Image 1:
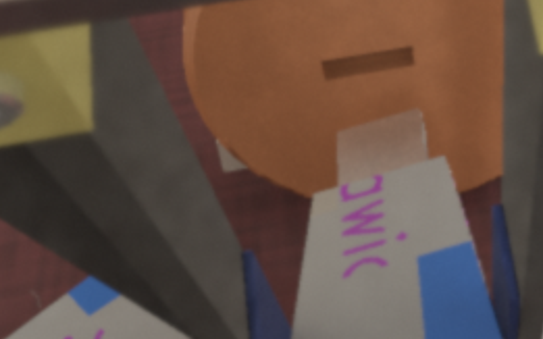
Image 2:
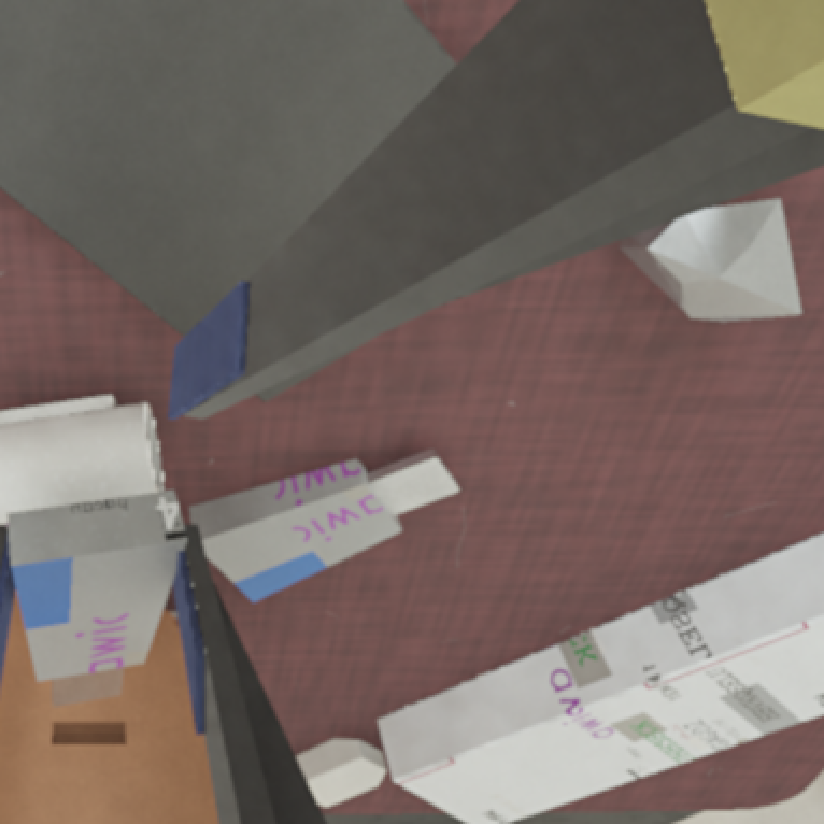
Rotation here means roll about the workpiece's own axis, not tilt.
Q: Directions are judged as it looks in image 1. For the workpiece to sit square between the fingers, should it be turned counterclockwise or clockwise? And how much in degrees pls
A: Clockwise, 10 degrees
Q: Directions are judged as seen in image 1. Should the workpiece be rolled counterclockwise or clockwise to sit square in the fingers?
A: Clockwise
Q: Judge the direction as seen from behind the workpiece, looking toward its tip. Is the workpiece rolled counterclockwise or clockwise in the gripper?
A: Counterclockwise
